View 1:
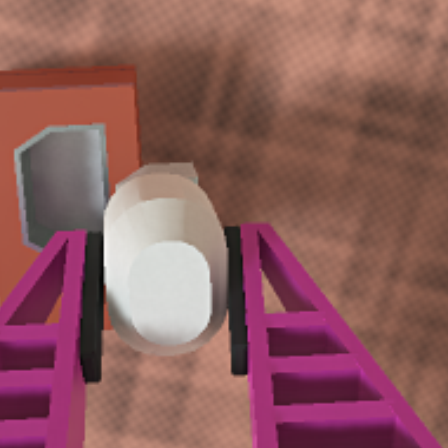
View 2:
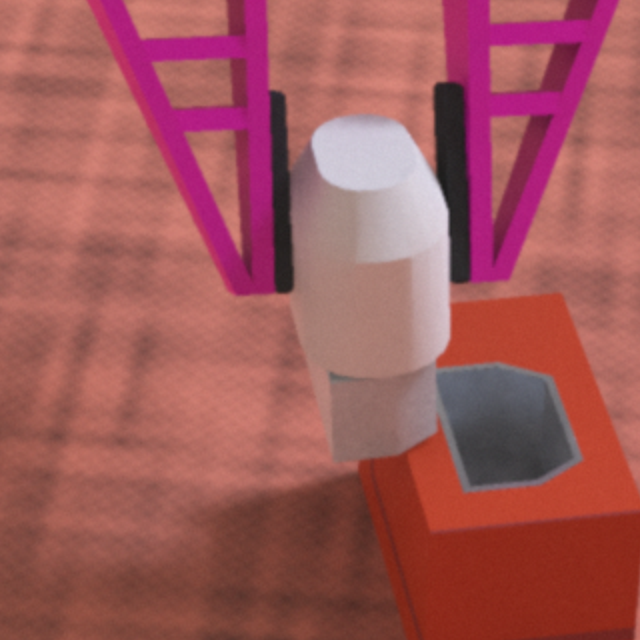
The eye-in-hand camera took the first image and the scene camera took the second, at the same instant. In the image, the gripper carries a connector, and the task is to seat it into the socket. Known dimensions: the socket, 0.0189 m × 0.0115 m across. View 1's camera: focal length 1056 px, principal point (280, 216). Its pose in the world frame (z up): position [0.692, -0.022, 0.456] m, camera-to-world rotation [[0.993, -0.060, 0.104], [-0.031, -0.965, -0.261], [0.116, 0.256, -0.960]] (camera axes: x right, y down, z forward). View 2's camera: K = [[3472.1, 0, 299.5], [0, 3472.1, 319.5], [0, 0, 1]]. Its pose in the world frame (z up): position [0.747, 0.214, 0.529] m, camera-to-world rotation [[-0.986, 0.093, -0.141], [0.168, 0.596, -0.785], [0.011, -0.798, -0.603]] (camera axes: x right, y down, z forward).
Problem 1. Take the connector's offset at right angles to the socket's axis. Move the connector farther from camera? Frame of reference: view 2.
No
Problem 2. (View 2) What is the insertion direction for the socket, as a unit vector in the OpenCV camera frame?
[-0.01, 0.80, 0.60]
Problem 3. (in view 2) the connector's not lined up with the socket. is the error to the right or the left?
to the left
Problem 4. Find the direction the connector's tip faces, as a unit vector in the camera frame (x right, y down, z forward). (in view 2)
[0.04, 0.79, 0.61]
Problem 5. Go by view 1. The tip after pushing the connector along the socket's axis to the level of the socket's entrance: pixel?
(156, 224)
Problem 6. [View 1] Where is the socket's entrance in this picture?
(64, 195)
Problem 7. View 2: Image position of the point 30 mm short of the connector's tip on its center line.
(364, 165)
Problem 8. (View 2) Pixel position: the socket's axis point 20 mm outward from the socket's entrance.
(514, 268)
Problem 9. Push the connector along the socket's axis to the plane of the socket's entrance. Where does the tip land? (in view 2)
(371, 404)
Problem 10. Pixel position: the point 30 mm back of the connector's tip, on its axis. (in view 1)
(169, 289)
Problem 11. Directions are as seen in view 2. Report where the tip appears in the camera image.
(371, 401)
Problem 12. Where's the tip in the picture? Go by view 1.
(156, 225)
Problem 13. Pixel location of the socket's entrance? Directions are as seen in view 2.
(505, 423)
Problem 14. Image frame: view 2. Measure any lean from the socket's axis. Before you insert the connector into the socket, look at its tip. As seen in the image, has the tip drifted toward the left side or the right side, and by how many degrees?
The right side, 3 degrees
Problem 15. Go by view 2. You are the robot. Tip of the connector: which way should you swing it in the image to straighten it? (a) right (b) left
b
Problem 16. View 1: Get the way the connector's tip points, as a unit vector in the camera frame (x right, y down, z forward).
[-0.16, -0.25, 0.95]
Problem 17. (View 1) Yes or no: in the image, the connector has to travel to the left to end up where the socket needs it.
Yes
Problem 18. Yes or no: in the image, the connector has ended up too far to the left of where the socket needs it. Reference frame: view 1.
No
